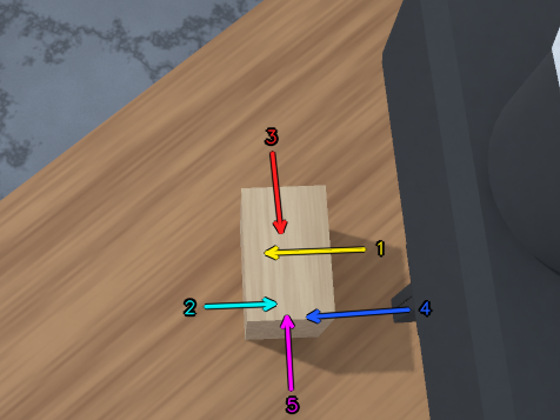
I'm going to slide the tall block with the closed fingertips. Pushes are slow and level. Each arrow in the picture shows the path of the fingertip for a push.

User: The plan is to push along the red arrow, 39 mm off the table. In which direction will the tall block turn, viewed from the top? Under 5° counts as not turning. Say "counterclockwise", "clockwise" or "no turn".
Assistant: no turn
